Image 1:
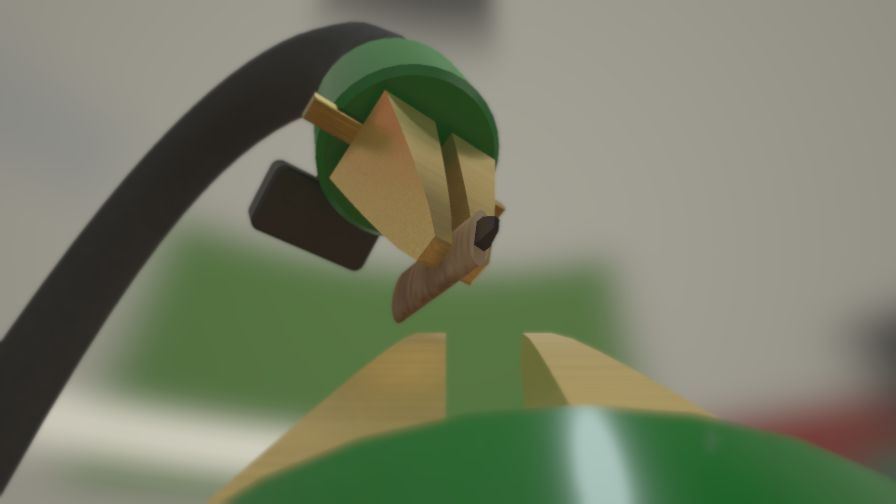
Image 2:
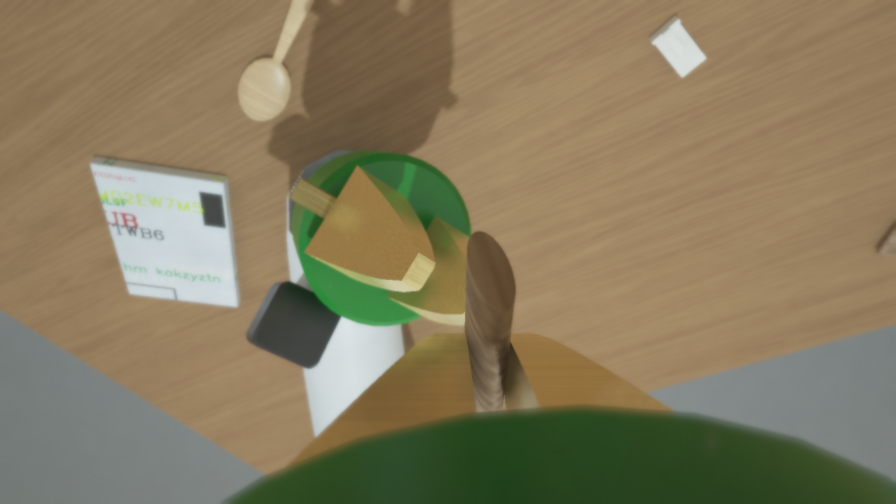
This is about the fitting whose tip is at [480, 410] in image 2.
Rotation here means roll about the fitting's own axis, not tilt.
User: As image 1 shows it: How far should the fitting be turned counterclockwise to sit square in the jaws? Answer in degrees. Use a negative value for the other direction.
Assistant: 9.0
